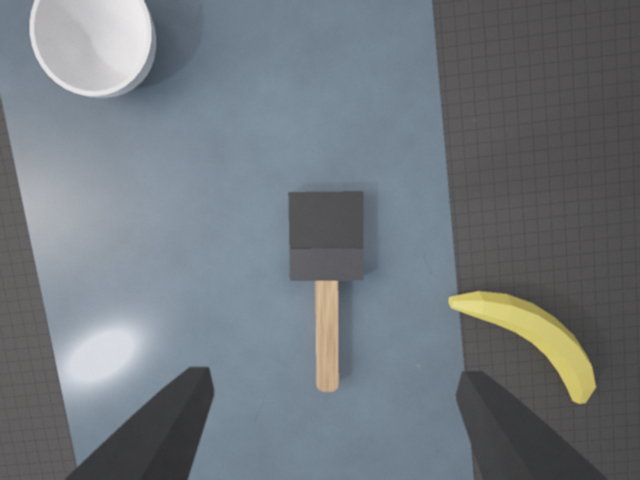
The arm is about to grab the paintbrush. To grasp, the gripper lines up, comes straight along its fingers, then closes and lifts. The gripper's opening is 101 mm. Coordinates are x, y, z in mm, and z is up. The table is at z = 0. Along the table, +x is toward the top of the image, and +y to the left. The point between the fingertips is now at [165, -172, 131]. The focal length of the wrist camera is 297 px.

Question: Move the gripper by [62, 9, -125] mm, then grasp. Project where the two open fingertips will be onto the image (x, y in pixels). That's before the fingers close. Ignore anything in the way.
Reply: [258, 221] and [382, 221]

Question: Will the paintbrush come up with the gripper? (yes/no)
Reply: yes

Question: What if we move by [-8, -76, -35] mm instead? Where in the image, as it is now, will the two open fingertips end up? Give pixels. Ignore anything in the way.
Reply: [380, 360] and [577, 363]

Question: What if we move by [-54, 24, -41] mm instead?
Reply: [201, 429] and [379, 433]

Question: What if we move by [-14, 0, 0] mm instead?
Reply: [213, 409] and [457, 415]

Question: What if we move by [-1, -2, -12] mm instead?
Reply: [227, 365] and [452, 369]

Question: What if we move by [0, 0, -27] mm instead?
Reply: [233, 349] and [434, 351]

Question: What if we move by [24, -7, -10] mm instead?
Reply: [235, 315] and [468, 318]
